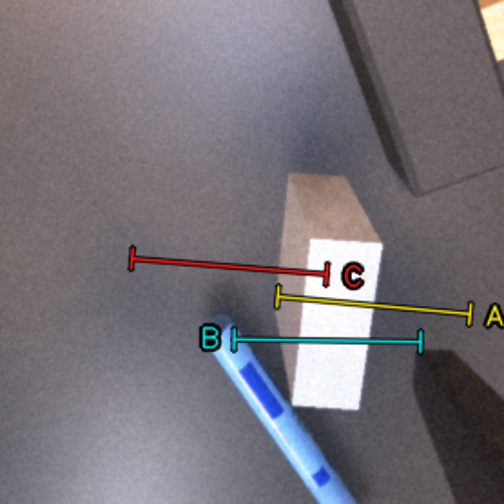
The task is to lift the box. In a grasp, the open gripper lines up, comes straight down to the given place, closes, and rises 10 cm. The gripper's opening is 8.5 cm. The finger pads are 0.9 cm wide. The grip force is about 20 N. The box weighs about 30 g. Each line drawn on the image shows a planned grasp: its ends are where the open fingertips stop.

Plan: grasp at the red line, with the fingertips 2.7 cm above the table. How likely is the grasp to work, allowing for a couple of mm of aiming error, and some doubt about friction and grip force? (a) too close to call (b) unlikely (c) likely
b
